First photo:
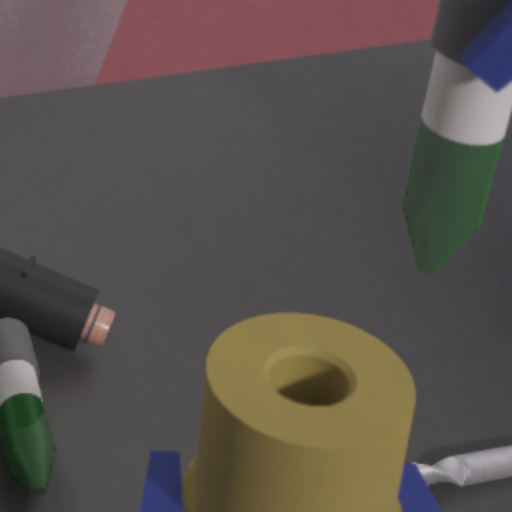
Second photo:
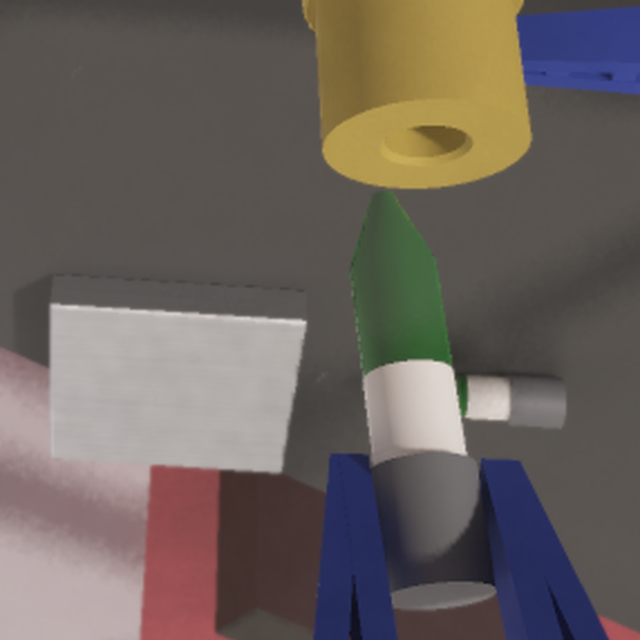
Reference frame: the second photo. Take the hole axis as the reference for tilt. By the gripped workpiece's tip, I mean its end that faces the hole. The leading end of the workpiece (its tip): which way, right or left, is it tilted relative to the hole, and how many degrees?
Left, 3°
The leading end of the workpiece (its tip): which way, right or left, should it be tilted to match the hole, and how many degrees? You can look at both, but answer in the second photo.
Right, 3°
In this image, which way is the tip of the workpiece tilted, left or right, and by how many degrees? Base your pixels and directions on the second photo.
Left, 3 degrees
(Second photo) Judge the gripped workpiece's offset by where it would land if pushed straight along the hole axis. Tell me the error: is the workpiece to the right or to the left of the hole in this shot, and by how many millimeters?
To the left, 5.5 millimeters
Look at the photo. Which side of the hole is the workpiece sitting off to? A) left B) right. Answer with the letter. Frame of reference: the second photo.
A
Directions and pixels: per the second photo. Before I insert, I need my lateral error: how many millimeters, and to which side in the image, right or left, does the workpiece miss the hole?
5.5 mm, left
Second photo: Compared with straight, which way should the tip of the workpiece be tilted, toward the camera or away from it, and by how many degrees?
Toward the camera, 2°
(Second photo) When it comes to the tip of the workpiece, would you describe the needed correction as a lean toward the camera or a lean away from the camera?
Toward
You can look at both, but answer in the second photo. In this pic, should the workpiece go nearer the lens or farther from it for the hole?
Farther
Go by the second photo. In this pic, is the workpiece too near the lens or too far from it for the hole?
Too near
